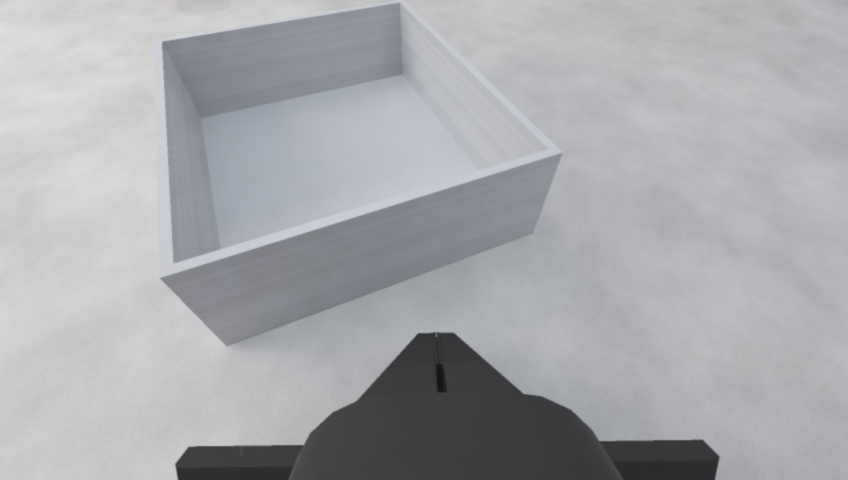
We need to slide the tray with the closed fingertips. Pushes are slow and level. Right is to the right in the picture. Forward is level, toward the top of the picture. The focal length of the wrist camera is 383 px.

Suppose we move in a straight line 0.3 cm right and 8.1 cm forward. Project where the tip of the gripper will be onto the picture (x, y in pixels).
(439, 200)

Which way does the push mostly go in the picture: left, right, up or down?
up

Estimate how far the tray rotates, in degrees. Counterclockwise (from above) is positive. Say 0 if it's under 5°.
14
